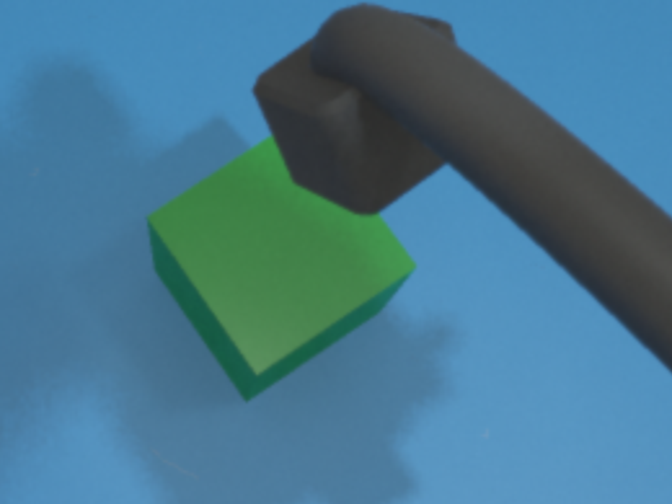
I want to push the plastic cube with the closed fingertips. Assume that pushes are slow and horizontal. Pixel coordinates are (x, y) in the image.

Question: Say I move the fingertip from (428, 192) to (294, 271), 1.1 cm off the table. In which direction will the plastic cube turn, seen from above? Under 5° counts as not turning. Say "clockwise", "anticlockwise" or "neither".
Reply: neither
